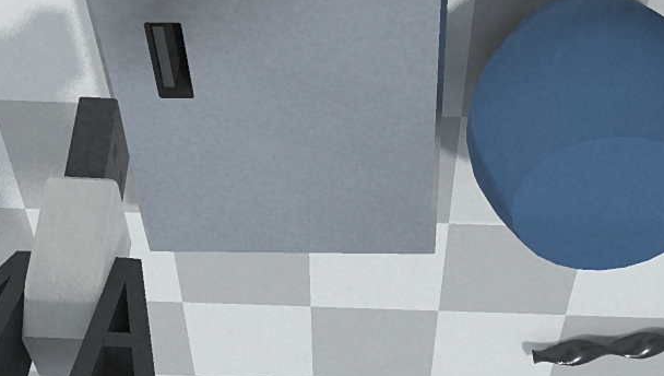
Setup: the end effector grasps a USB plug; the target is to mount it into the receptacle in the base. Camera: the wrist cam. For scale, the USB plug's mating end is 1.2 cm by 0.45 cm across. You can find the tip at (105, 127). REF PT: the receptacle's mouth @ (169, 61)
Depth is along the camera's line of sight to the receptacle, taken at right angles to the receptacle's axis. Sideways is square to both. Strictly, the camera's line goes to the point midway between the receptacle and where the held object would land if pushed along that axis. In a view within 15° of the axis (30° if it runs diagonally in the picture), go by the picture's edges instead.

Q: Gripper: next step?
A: Tilt the USB plug's tail end 4° left and 10° towards the camera, pivoting on its tip. Turn it 5° counterclockwise, as seen from its tail end. Move the USB plug 6 mm right and 4 mm towards the camera. Then push it straight in.

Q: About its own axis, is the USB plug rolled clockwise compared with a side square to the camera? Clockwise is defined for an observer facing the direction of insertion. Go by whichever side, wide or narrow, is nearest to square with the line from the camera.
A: No

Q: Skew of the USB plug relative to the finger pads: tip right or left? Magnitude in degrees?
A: Left, 2°
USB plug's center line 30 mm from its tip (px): (67, 348)
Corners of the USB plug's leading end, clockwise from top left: (78, 94), (117, 97), (130, 156), (94, 154)
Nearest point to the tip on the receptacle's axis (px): (156, 116)
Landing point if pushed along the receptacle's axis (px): (121, 72)
